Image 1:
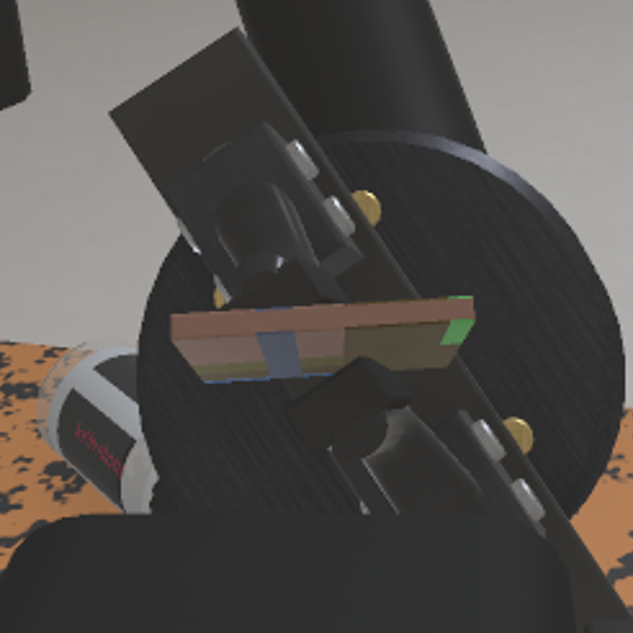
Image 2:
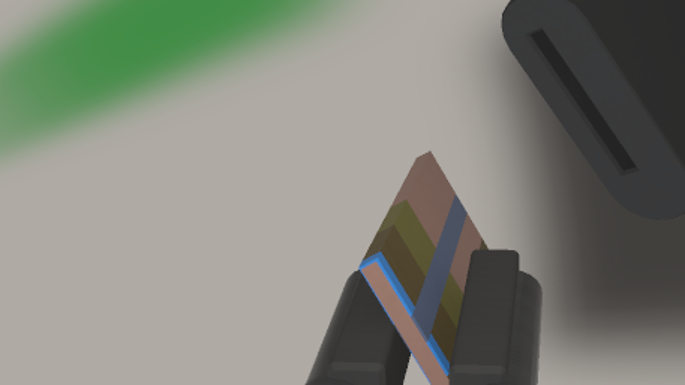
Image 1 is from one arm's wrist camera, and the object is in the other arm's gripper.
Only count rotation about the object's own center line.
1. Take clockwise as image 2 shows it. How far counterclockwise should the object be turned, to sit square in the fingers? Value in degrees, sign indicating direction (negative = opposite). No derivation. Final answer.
-30
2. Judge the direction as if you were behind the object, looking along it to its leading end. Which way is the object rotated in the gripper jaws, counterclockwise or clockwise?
Counterclockwise
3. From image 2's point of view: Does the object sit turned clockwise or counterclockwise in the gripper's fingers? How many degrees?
30° counterclockwise
